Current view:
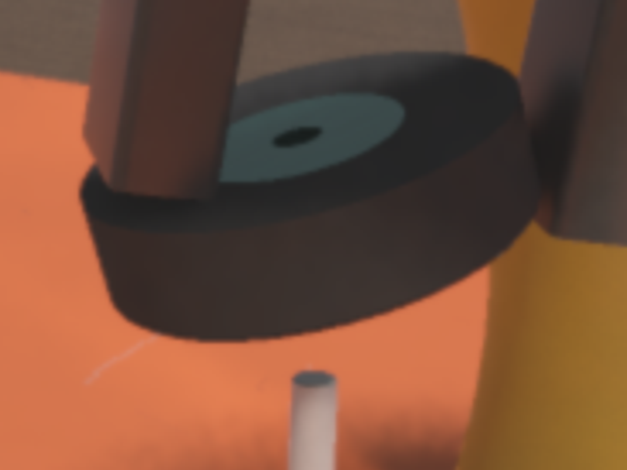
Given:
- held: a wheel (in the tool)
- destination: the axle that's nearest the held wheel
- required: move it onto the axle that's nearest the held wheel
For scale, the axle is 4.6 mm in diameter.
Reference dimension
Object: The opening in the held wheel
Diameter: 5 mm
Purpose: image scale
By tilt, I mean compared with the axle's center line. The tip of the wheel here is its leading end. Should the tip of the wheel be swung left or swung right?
It should be swung left.
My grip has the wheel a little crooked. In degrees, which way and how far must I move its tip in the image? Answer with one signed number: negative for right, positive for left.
16°
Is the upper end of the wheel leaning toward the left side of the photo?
Yes
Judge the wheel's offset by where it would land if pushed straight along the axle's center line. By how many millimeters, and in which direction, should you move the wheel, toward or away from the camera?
3 mm toward the camera
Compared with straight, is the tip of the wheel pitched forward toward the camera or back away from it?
The tip is pitched back away from the camera.
